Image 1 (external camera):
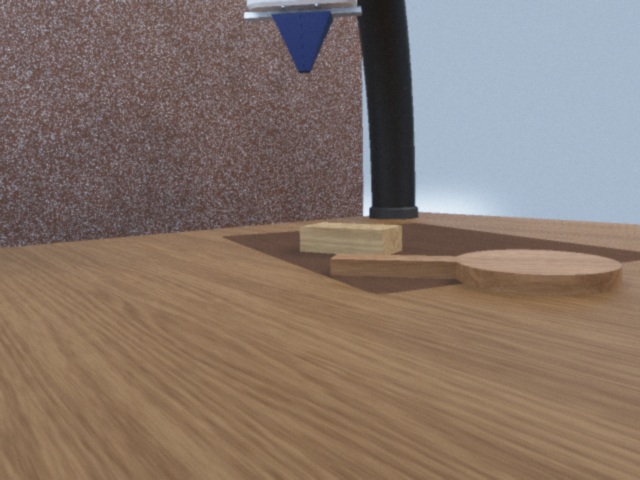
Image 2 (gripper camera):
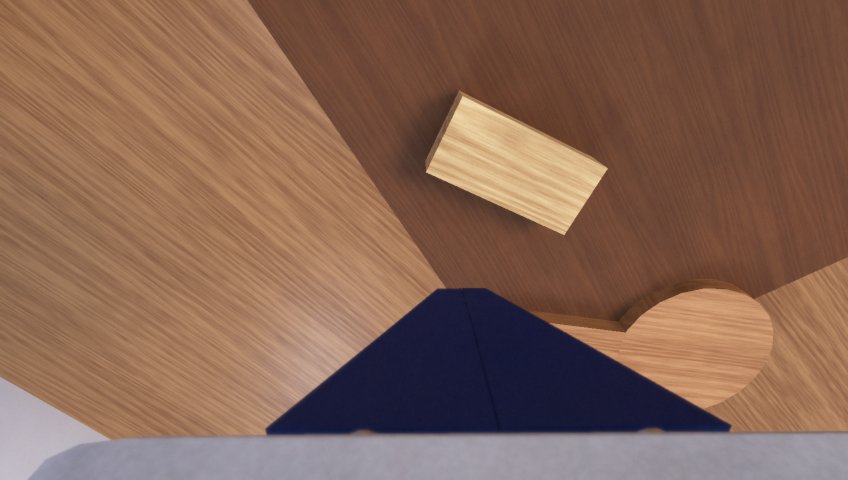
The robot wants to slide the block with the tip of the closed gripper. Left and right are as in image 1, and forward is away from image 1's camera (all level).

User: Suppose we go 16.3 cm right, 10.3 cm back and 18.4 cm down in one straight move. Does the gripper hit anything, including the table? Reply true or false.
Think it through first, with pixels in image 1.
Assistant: Path of the gripper's tip: (304, 72) to (484, 255)
Height above the table: 19.1 cm to 0.6 cm
Nothing is in the way.
Answer: false
